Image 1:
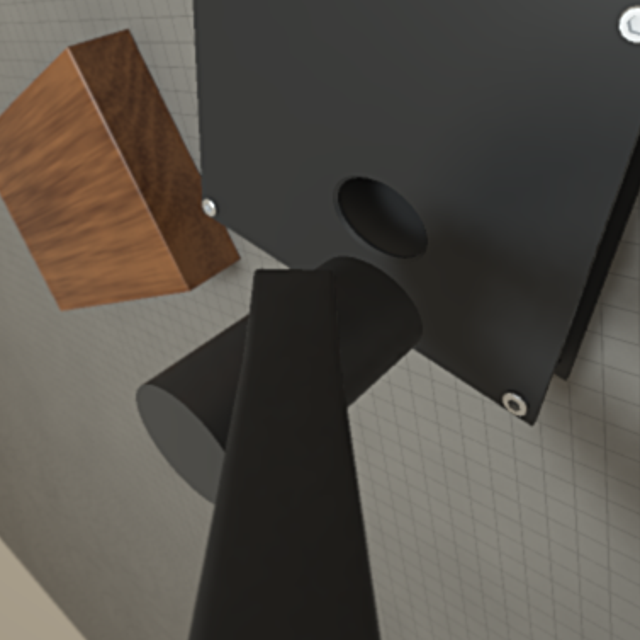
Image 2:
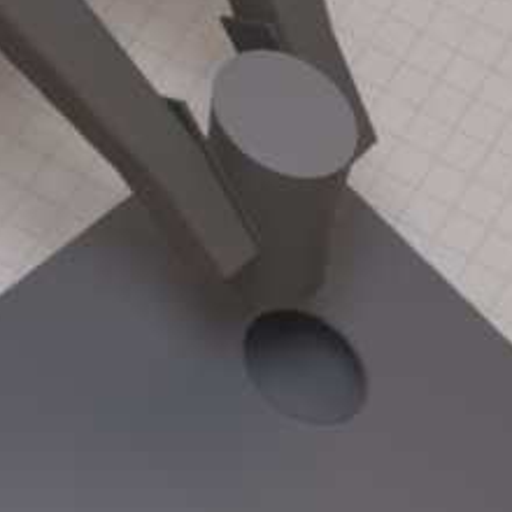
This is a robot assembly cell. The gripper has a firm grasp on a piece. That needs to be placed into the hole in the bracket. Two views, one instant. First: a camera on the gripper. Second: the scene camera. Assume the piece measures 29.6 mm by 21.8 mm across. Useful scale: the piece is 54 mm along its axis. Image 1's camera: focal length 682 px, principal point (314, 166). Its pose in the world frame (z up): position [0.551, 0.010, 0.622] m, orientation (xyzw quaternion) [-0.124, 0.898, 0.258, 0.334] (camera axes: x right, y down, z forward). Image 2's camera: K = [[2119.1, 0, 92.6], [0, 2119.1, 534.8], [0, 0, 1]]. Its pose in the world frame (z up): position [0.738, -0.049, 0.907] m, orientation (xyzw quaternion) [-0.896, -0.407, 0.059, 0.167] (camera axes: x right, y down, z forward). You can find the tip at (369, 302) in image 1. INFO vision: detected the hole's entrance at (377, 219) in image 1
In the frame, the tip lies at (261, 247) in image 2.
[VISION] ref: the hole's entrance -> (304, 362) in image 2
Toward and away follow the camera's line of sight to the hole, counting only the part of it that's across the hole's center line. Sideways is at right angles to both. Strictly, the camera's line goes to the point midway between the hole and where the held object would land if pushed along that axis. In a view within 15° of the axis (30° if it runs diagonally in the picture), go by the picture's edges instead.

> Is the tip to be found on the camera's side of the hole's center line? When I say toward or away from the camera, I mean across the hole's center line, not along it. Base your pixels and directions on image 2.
no
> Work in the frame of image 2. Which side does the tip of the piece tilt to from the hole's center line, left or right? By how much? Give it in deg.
right, 1°
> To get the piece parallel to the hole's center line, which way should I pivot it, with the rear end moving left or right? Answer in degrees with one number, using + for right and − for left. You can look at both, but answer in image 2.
1
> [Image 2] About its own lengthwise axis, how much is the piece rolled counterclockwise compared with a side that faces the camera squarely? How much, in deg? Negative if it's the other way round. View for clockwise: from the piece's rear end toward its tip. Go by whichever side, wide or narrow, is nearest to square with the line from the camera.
-35
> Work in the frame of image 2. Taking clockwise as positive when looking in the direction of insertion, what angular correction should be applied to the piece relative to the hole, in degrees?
3°
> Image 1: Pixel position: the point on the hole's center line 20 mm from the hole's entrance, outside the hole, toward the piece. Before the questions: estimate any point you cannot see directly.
(329, 253)
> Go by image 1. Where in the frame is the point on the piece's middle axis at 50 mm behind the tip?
(202, 432)
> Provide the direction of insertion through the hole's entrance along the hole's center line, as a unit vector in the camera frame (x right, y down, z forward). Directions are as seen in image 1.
[0.66, -0.38, 0.64]
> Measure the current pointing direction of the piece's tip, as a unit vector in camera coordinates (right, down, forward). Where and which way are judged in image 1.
[0.66, -0.34, 0.67]
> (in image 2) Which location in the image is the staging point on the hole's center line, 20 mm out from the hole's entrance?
(316, 321)
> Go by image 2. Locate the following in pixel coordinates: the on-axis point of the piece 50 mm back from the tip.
(282, 124)
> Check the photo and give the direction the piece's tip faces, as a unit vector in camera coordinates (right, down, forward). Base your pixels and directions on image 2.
[0.00, 0.32, 0.95]
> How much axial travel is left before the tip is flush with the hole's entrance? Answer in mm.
27 mm
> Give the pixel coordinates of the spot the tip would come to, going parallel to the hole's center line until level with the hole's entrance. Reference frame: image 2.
(249, 305)
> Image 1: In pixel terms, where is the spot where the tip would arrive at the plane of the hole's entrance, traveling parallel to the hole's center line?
(432, 249)
